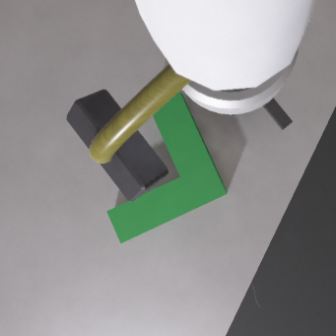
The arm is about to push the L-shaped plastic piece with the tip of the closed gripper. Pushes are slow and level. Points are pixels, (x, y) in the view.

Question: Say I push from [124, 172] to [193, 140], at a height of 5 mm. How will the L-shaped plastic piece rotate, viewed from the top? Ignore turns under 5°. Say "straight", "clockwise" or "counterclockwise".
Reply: clockwise

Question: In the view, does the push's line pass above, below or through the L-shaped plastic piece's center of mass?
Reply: Above it

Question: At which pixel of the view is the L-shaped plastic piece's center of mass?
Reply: [174, 173]

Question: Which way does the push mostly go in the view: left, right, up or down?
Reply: right
